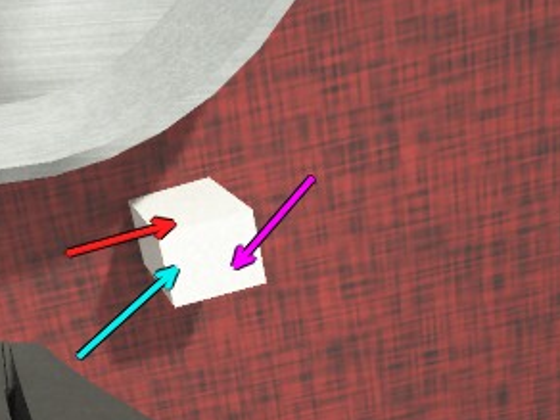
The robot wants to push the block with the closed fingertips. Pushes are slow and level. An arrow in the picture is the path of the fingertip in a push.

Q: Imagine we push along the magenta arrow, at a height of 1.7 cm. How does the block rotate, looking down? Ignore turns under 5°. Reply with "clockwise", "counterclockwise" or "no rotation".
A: clockwise
